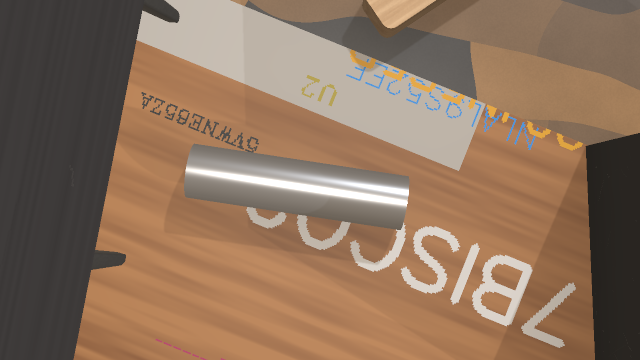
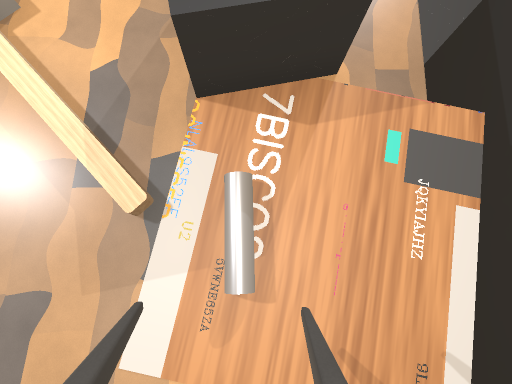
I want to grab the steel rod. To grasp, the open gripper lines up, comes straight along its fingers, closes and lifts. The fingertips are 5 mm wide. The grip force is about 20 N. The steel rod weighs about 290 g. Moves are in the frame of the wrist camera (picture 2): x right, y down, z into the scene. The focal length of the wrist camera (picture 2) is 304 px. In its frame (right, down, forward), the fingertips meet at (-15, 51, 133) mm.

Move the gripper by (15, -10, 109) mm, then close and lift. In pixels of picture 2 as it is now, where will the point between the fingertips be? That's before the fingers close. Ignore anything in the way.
(256, 243)

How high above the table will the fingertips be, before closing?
6 mm

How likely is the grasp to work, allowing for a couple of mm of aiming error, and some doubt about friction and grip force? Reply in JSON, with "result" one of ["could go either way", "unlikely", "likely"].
{"result": "likely"}

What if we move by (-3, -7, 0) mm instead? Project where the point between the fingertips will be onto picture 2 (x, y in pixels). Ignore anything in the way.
(216, 292)

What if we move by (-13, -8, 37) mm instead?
(206, 268)

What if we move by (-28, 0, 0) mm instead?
(158, 308)
